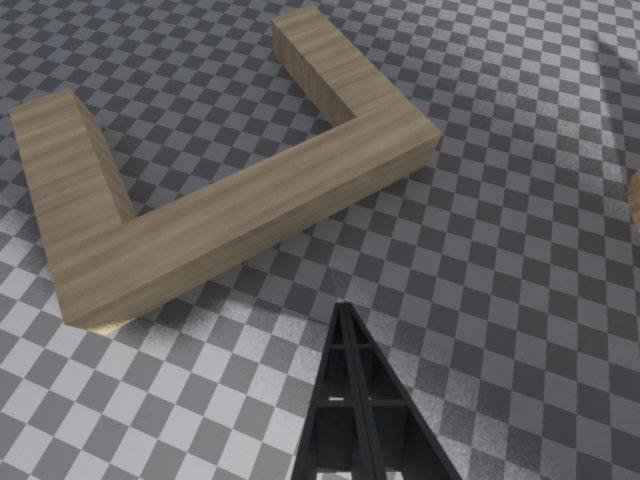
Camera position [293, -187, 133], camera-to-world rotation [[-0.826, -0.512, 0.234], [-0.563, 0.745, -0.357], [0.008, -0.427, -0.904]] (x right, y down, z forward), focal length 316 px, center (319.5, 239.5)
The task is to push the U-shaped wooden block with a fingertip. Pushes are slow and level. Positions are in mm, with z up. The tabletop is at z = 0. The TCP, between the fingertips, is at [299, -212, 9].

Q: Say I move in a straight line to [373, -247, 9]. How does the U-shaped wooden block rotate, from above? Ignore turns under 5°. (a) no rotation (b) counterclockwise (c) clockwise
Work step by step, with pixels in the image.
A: The push goes from [342, 320] to [251, 171].
In the image, it goes mostly up.
The center of mass is at [240, 157].
The push's line passes through the center of mass.
Pushing up, through the center of mass, slides it with almost no turn.
Answer: a
